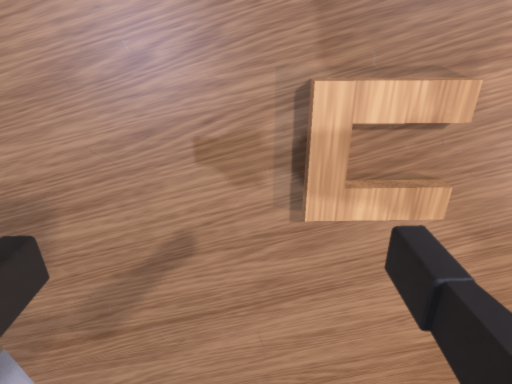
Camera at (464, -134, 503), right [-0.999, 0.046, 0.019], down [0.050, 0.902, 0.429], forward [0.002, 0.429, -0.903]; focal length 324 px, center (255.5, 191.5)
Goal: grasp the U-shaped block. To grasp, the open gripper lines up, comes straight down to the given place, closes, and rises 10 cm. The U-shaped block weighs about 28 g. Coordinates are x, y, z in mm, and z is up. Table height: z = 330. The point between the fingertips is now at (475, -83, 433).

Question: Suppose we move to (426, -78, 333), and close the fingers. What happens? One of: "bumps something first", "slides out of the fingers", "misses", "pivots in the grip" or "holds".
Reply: holds

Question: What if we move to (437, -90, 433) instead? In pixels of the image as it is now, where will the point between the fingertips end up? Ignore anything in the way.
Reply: (363, 221)

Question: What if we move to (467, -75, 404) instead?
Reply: (250, 221)
